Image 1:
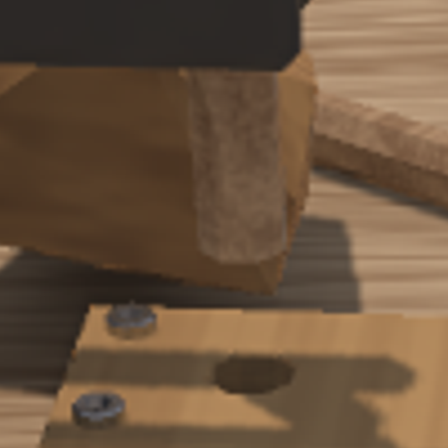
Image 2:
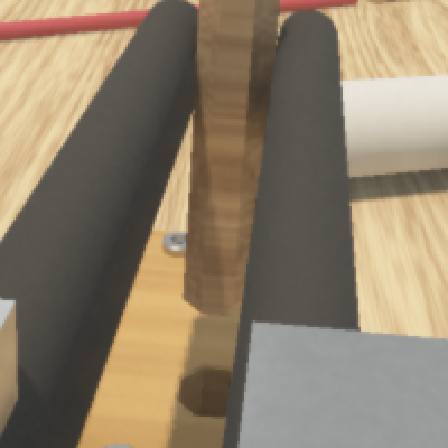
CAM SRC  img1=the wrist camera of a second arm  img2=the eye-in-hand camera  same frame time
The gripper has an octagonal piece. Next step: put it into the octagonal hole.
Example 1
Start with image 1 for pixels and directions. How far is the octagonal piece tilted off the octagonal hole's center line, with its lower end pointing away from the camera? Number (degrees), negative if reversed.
0
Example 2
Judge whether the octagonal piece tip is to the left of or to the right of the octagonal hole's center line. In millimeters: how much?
0.0 mm
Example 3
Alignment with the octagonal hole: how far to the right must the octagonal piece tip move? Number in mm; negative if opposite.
0.0
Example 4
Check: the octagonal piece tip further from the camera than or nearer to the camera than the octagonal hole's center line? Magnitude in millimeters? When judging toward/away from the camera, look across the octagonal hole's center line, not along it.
0.0 mm
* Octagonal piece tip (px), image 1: [243, 243]
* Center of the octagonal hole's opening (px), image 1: [251, 372]
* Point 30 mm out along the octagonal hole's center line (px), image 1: [233, 98]
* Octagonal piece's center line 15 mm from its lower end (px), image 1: [234, 102]
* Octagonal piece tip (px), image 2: [219, 293]
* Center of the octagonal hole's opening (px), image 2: [213, 390]
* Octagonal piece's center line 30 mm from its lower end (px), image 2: [236, 66]
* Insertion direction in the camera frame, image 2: [-0.08, 0.94, 0.32]
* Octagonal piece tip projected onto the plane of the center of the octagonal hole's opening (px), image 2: [213, 389]
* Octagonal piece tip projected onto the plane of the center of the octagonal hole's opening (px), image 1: [251, 372]
